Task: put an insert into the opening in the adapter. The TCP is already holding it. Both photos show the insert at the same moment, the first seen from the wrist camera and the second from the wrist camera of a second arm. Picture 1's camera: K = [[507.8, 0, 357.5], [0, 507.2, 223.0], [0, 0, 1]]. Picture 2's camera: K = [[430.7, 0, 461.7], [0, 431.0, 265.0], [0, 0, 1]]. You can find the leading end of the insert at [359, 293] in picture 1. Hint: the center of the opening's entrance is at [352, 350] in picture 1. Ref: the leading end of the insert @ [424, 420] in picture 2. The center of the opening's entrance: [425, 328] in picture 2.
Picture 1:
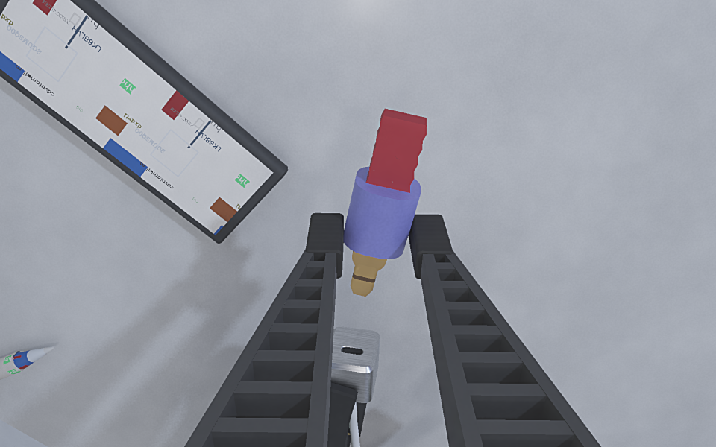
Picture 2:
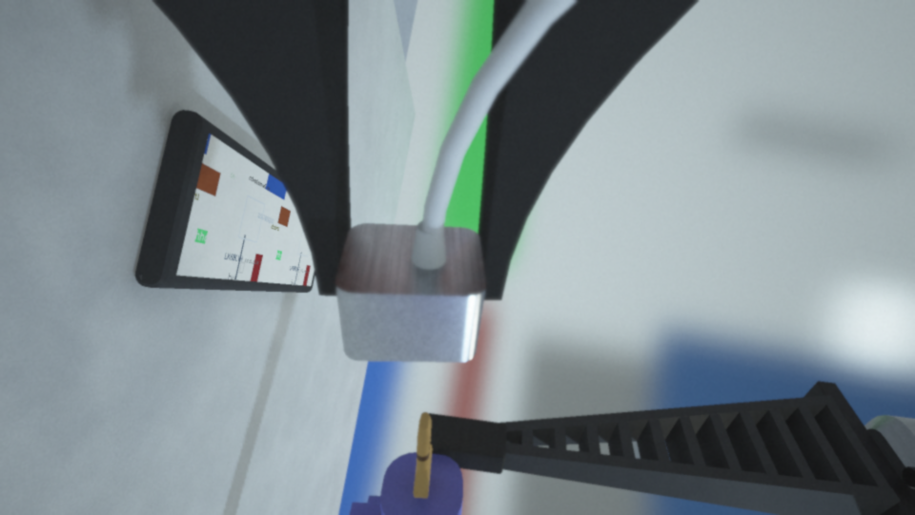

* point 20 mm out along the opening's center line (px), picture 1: [353, 305]
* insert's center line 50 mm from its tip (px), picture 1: [395, 157]
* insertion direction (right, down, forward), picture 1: [-0.02, 0.88, 0.47]
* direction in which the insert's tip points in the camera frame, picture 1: [-0.20, 0.84, 0.50]
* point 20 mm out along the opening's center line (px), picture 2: [422, 395]
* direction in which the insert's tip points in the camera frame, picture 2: [0.06, -0.89, -0.46]
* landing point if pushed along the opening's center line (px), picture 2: [428, 338]
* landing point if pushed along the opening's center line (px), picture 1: [358, 352]
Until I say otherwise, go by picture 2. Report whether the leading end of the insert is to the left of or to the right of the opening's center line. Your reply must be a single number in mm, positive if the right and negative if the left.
1
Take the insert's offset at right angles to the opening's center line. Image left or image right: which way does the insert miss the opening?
Image right
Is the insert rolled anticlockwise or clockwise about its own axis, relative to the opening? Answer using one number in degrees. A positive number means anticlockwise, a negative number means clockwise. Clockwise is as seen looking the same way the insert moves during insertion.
4.1
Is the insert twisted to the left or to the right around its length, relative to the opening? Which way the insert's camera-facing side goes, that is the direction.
left
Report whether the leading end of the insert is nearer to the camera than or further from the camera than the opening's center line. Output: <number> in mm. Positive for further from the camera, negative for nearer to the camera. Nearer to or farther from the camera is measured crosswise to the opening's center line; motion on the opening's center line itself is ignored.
-2
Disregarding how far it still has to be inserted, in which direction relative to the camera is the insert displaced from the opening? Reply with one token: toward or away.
toward
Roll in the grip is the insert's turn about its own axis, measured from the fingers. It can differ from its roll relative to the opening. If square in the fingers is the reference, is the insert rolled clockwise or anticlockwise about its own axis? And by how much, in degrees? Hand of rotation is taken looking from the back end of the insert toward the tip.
clockwise, 5.8°
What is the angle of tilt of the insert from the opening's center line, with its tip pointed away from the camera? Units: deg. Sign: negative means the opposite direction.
10.5
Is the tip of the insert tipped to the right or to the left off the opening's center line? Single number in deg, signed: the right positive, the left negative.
-1.0
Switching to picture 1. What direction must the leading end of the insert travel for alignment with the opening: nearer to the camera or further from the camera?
further
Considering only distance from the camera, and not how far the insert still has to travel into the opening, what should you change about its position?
Move it farther from the camera
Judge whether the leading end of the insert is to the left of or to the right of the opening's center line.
right
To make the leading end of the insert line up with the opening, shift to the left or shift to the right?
left
